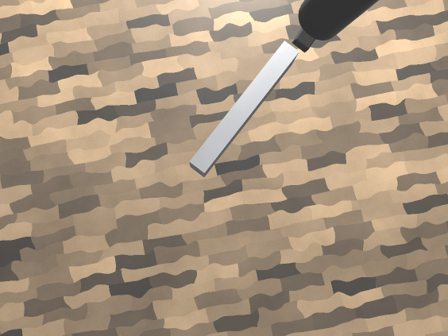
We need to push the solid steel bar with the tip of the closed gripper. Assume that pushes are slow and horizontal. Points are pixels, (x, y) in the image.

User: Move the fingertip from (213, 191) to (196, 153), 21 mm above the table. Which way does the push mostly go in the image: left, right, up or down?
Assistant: up

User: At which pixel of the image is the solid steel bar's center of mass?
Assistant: (243, 110)

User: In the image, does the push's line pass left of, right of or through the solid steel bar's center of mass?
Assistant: Left of it

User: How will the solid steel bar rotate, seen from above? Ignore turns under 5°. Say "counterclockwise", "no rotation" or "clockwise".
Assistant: clockwise
